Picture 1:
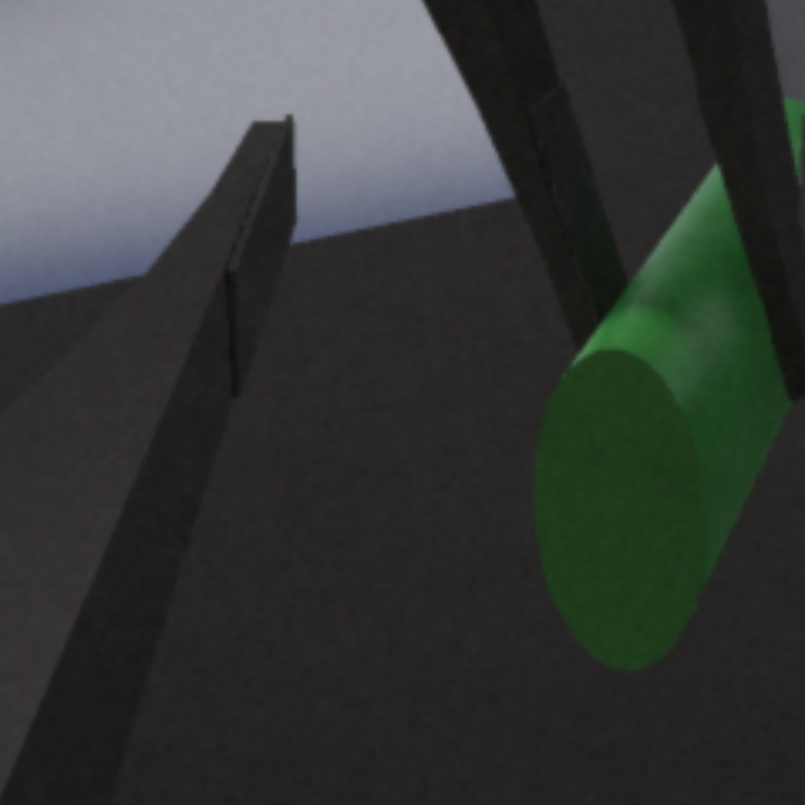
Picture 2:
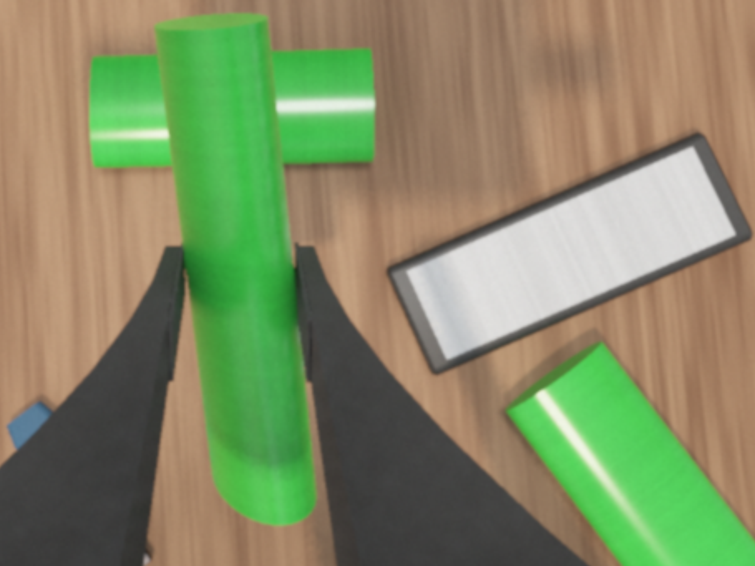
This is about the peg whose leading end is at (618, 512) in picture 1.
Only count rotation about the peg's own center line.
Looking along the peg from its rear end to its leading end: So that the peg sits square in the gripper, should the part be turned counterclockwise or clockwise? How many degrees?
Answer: 15.9° clockwise
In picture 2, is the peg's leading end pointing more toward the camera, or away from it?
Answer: away
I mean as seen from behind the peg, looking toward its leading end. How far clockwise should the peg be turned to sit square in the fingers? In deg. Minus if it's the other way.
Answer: 15.9
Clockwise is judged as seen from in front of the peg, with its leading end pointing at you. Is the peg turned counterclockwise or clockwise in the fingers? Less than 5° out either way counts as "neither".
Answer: clockwise
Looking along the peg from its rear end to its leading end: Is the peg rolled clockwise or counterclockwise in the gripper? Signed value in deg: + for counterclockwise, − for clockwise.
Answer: 15.9
